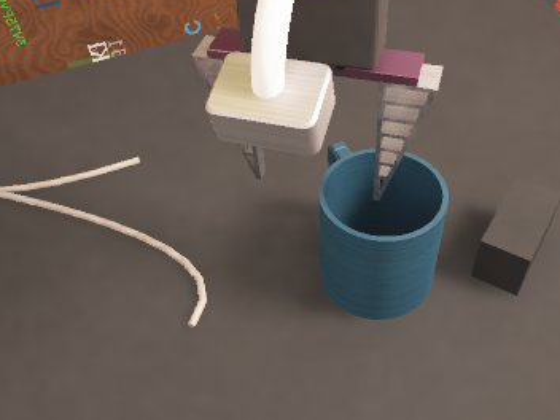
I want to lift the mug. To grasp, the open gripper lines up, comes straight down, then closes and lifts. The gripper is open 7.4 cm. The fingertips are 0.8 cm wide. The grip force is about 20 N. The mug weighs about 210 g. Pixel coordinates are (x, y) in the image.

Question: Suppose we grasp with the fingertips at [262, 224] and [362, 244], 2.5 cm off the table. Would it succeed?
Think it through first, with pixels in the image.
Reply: Way in: clear.
The fingers overlap it by 5.9 cm from their tips.
Width at the pads: 0.4 cm
Once gripped, the pads press on it about 10° from head-on.
Weight: about 210 g
Center of mass: [374, 235], 3.4 cm horizontally from the middle of where it's gripped
The pads can hold that.
Answer: Yes
